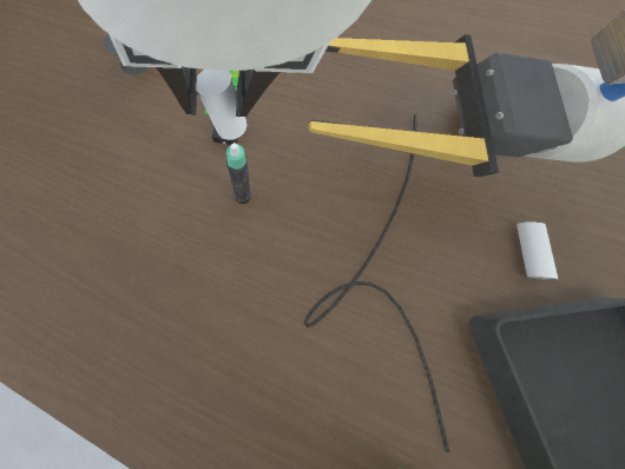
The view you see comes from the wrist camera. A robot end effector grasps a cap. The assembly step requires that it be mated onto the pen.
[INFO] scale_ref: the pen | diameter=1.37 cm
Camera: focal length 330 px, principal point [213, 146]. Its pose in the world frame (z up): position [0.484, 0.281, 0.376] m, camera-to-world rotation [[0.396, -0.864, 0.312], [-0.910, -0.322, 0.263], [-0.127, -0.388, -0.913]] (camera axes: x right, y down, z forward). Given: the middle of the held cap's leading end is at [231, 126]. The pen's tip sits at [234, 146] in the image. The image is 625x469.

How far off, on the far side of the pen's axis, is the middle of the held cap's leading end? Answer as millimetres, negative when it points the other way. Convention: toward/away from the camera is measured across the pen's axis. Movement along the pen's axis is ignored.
3

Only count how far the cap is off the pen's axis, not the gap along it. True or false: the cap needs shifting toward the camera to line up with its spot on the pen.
True

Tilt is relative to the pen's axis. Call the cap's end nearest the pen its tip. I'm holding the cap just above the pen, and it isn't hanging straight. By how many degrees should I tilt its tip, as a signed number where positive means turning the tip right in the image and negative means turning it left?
-7°

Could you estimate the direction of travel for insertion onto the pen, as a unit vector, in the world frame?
[0.00, 0.00, -1.00]

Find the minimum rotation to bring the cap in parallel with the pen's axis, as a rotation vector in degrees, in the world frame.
[9, -1, 0]

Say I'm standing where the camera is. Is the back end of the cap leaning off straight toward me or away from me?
Away

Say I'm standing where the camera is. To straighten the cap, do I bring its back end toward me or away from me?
Toward

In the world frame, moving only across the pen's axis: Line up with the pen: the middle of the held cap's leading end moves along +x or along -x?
-x

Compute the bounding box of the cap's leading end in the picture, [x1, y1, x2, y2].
[216, 113, 246, 139]

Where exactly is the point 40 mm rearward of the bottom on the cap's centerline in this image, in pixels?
[214, 86]

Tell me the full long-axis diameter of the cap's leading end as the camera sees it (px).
31 px

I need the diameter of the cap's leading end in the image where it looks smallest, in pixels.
25 px

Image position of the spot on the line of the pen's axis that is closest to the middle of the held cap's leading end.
[231, 131]

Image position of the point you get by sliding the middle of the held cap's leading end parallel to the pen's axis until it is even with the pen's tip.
[234, 141]
